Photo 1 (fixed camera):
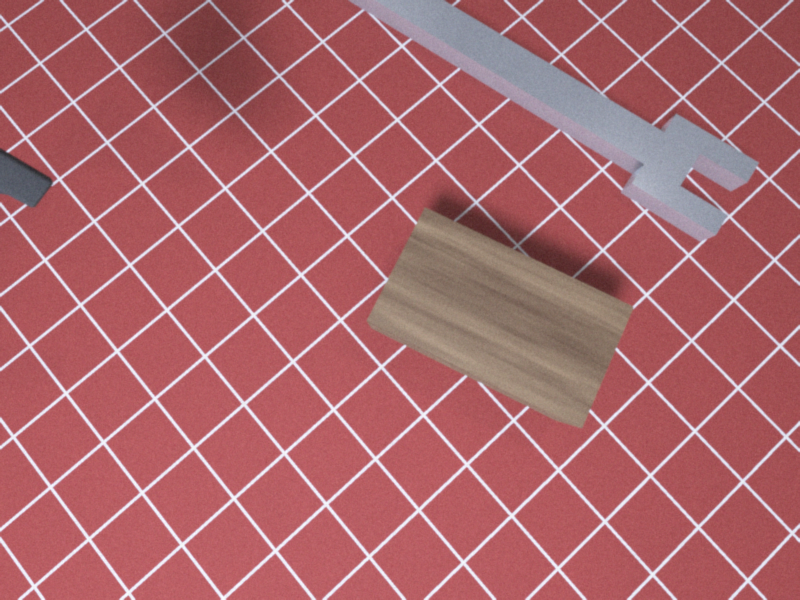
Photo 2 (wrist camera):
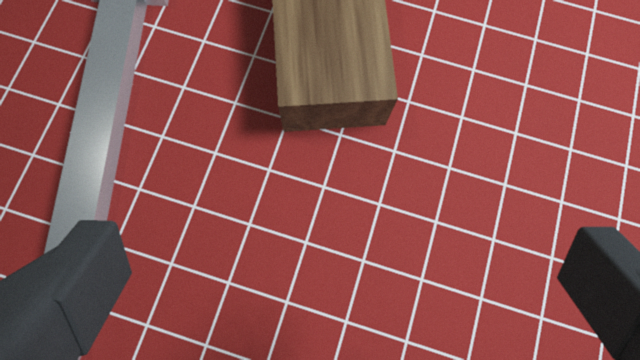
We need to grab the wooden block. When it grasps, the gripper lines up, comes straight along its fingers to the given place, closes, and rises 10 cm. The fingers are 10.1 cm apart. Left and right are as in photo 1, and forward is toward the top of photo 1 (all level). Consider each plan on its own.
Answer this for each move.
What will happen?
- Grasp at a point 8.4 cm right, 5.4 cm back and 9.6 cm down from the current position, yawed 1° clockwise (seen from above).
It's held firmly, and lifts cleanly.
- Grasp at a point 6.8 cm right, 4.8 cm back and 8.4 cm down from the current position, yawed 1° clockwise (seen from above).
The fingers miss it, and close on air.
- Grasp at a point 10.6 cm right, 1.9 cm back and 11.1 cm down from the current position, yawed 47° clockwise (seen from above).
It slips out as the fingers close.
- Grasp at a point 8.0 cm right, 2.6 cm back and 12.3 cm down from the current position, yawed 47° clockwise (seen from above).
A finger hits the table on the way in.
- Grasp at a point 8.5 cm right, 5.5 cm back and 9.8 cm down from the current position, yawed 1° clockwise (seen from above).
It's held firmly, and lifts cleanly.
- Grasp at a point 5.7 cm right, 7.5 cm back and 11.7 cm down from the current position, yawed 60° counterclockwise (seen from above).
It slips out as the fingers close.
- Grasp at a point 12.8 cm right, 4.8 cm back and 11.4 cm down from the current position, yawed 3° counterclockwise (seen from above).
A finger hits the wooden block on the way in.
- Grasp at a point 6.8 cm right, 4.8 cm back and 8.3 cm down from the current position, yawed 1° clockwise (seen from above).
The fingers miss it, and close on air.
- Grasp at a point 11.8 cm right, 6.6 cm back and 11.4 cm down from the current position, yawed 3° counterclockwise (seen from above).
It's held firmly, and lifts cleanly.
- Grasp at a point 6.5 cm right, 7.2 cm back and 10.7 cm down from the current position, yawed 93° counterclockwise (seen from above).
A finger hits the wooden block on the way in.
